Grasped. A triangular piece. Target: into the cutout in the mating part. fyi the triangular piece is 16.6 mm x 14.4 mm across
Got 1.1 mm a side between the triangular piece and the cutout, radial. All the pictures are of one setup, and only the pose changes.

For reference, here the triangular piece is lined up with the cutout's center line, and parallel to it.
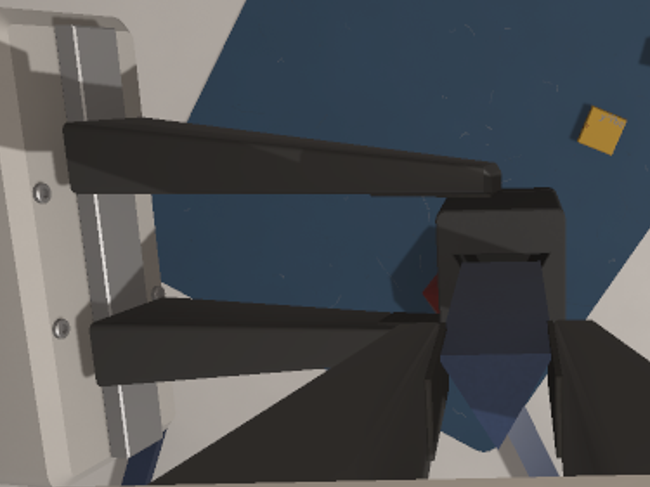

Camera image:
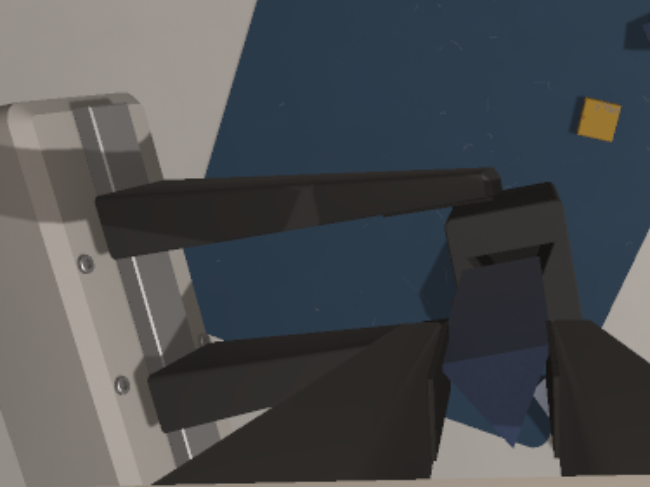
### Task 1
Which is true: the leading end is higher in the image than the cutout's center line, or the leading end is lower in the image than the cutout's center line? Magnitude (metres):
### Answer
0.001 m higher
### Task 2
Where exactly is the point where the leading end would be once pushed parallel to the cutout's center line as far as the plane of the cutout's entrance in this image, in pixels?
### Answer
[505, 269]
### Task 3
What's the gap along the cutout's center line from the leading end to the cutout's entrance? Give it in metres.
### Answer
Unclear from nearly end-on: roughly 0.011 to 0.035 m. A side view would help.

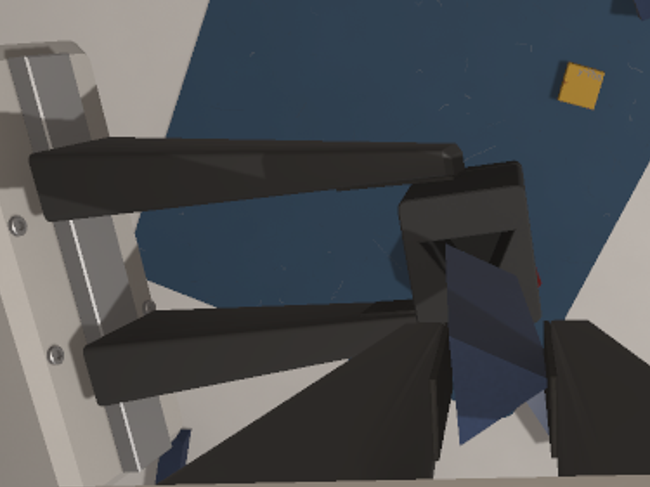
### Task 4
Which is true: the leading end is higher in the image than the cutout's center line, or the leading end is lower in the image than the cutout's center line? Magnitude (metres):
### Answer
0.002 m lower
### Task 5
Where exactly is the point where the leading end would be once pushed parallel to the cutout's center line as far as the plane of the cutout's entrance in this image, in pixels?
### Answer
[472, 273]
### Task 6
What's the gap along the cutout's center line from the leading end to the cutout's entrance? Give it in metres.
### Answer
Unclear from nearly end-on: roughly 0.000 to 0.022 m. A side view would help.

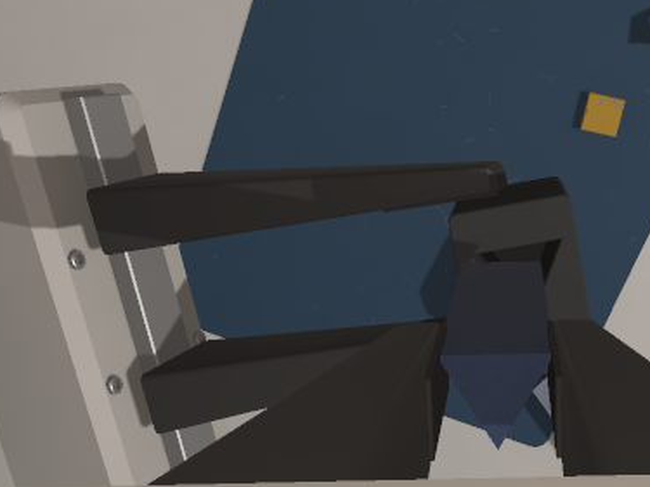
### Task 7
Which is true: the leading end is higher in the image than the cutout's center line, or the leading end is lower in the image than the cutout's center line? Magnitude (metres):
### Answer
0.000 m
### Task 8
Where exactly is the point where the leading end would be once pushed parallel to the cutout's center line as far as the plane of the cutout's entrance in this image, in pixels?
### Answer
[502, 274]
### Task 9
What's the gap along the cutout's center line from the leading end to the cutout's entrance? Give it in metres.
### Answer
Unclear from nearly end-on: roughly 0.004 to 0.027 m. A side view would help.
